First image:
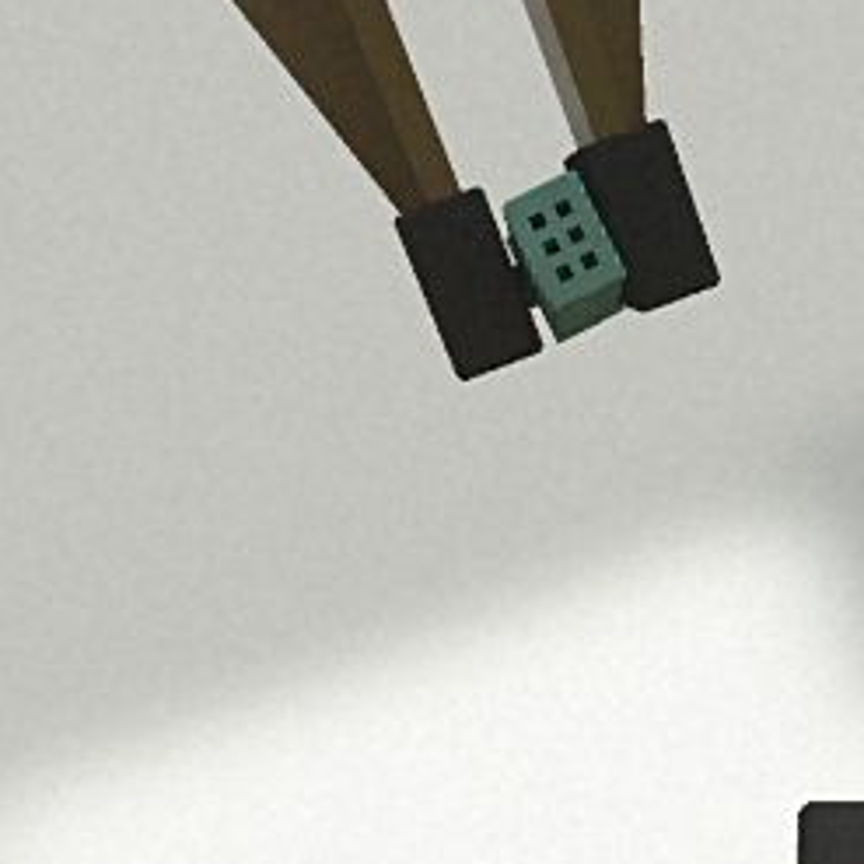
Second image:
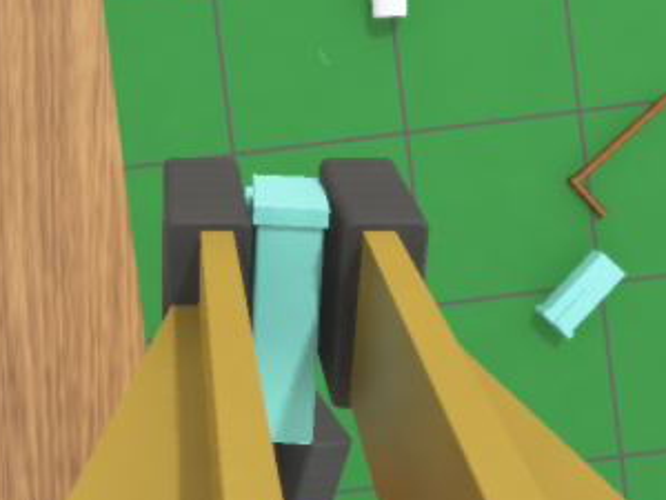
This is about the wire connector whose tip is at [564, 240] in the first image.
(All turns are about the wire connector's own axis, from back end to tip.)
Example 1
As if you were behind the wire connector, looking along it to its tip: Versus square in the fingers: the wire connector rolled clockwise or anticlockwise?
clockwise
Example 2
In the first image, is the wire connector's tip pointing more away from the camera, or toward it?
toward
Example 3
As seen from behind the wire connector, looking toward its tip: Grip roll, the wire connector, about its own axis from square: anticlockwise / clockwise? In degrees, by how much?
6 deg clockwise
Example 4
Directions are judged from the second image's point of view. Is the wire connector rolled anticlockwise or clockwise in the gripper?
clockwise
